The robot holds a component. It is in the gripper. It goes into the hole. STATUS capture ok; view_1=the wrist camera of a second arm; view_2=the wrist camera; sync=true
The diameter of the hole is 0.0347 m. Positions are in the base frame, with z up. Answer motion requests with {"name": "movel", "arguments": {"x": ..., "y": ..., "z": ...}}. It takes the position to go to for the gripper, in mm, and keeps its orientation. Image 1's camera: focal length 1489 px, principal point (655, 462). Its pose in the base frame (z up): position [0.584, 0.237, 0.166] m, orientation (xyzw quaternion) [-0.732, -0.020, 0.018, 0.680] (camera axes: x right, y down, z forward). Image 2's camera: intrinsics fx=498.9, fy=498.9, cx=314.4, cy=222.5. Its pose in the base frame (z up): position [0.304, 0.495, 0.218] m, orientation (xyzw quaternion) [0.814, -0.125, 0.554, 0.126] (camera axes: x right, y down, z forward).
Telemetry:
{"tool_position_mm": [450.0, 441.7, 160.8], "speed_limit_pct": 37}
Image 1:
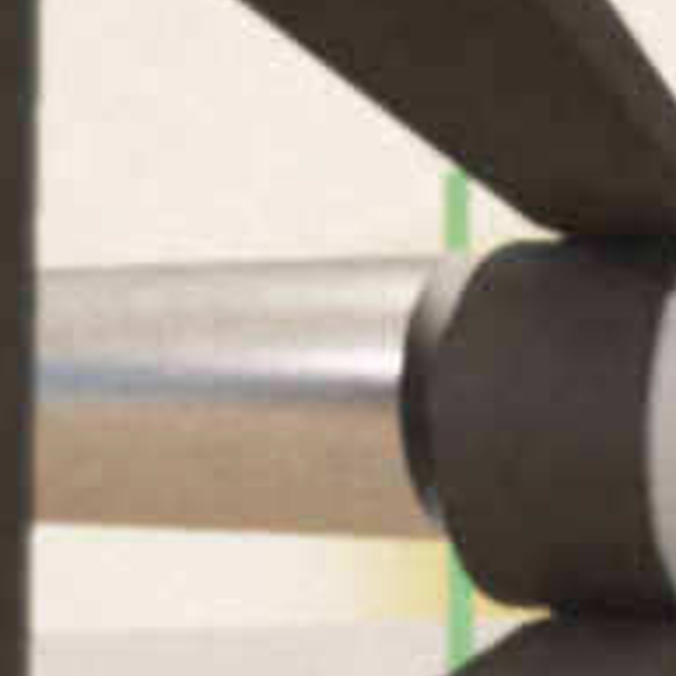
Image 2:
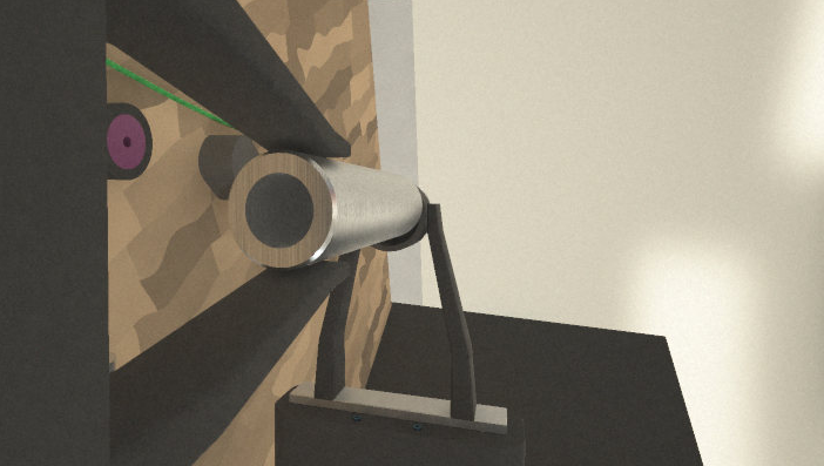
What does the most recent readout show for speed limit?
37%
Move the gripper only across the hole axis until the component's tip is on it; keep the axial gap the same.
{"name": "movel", "arguments": {"x": 448.3, "y": 436.7, "z": 158.1}}
